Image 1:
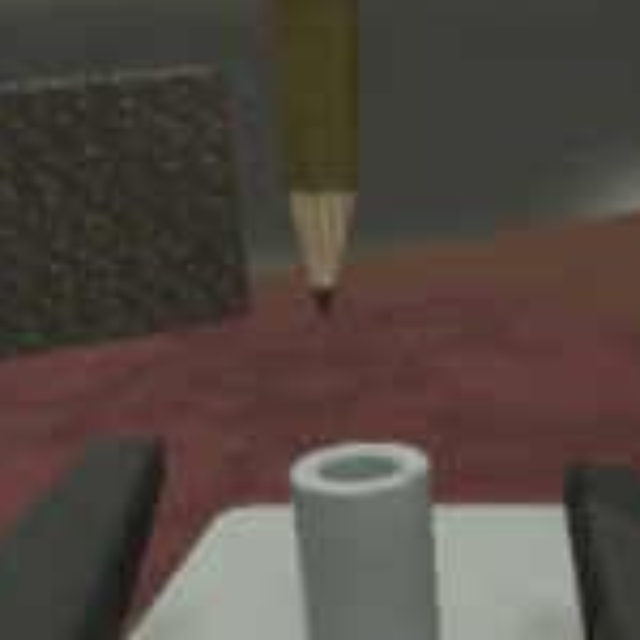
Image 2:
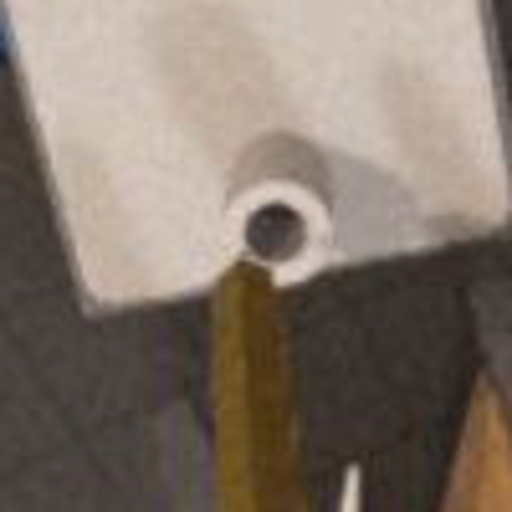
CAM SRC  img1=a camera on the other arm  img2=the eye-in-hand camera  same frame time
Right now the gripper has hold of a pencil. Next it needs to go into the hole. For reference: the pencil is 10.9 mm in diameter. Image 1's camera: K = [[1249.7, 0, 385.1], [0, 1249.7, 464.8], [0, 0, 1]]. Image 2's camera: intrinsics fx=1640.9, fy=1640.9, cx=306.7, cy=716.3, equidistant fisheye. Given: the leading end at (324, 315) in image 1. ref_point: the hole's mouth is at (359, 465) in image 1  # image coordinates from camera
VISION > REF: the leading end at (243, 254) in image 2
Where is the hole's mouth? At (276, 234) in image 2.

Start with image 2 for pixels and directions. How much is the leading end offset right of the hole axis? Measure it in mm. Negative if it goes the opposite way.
-5.3

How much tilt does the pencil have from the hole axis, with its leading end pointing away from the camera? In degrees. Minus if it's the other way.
1

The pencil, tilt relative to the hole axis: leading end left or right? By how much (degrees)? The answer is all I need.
Left, 3°

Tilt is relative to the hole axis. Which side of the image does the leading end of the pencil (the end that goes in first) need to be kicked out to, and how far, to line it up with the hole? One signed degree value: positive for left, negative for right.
-3°

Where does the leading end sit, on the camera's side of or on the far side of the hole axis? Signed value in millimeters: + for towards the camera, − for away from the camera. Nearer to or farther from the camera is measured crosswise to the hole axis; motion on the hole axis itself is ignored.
3.3

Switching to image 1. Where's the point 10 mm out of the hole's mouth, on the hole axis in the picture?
(353, 397)

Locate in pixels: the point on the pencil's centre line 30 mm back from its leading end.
(318, 89)

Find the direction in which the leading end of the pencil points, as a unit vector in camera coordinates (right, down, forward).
[0.01, 0.93, 0.36]

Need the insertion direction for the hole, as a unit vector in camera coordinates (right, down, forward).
[0.07, 0.93, 0.35]

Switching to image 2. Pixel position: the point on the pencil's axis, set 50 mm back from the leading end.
(252, 375)

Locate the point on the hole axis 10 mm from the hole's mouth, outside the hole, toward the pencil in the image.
(275, 254)

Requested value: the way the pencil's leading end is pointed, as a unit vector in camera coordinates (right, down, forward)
[-0.06, -0.57, 0.82]

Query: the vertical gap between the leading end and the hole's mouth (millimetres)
20.4 mm

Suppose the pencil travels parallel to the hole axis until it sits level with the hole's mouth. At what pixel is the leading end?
(247, 214)

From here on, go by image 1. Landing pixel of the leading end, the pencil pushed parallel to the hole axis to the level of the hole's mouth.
(337, 454)
